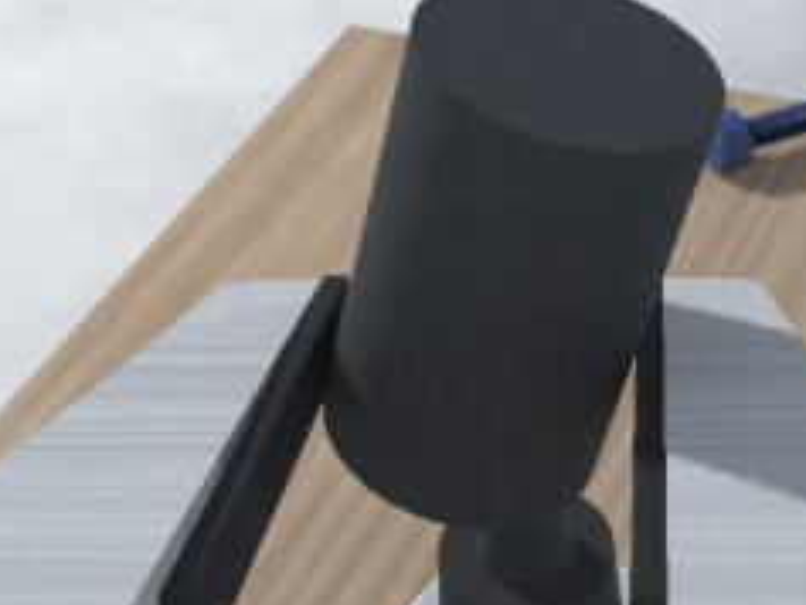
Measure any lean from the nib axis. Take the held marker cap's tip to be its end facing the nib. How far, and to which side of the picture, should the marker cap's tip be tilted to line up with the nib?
16.3° to the right

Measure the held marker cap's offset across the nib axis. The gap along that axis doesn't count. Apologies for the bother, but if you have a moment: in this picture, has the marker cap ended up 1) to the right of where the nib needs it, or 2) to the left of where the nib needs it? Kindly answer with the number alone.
2

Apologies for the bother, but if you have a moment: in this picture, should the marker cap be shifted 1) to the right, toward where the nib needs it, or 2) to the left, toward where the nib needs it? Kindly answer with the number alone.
1

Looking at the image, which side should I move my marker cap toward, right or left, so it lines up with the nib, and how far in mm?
Right, 3.6 mm

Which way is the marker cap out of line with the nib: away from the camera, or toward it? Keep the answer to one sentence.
It is out of line toward the camera.
